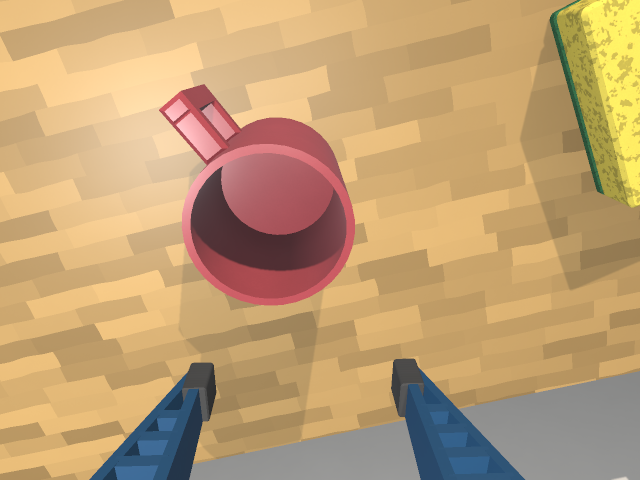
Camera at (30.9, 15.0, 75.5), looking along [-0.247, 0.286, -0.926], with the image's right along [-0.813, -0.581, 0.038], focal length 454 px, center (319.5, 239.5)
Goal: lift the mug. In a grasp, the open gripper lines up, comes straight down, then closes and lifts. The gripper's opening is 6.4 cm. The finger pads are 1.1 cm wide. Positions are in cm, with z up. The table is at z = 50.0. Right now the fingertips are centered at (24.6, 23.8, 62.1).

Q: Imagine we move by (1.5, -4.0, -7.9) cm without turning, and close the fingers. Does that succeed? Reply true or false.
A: true

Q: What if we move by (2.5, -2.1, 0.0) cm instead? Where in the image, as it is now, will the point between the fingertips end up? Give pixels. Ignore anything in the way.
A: (278, 301)

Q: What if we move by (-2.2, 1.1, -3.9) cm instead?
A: (329, 358)

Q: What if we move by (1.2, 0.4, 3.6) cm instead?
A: (261, 447)

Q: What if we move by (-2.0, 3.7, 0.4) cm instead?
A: (291, 471)

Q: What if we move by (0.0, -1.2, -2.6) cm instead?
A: (320, 315)

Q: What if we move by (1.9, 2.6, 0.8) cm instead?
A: (217, 416)

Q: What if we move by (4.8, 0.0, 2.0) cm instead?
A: (171, 346)
